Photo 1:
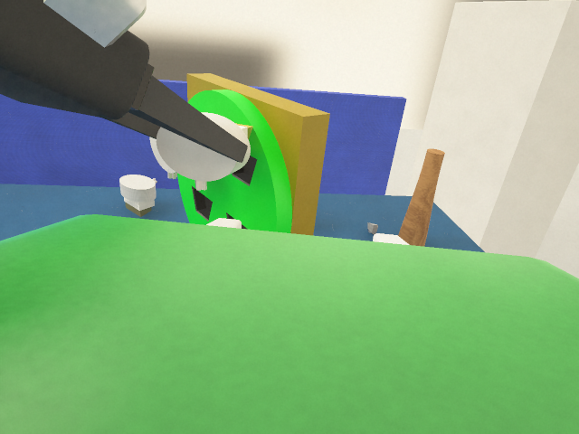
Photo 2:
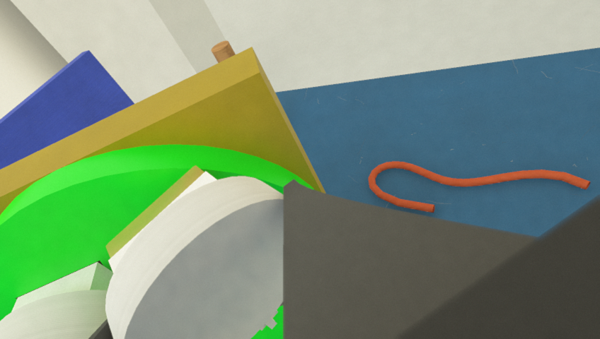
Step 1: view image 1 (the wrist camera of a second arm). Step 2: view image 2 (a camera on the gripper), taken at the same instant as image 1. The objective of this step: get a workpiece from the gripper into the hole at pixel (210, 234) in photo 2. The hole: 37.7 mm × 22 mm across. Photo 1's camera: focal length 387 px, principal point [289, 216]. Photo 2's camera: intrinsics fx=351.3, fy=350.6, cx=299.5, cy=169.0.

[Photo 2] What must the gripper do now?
Tilt the workpiece's tail end 22 deg to the left and 20 deg away from the viewer, pivoting on its leading end. Turn it 3 deg clockwise, as seen from its tail end. Shift the workpiece 14 mm to the right and 18 mm away from the viewer. Then push it straight in.
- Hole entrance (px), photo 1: [241, 166]
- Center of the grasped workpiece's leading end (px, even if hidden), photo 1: [230, 137]
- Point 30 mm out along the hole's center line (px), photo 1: [205, 172]
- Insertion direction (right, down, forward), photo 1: [0.77, -0.24, 0.59]
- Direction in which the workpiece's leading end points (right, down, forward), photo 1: [0.36, -0.35, 0.87]
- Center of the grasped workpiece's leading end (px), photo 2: [172, 221]
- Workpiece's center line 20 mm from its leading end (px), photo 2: [194, 247]
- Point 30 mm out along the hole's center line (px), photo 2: [212, 300]
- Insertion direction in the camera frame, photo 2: [-0.21, -0.63, 0.75]
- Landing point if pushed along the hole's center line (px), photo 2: [174, 202]
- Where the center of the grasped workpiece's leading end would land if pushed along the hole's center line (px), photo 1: [240, 136]

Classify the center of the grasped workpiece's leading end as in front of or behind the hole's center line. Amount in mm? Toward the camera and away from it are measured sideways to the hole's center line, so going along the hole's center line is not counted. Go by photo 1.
7 mm in front

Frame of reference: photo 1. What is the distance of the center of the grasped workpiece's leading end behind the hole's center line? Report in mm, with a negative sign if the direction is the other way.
-7
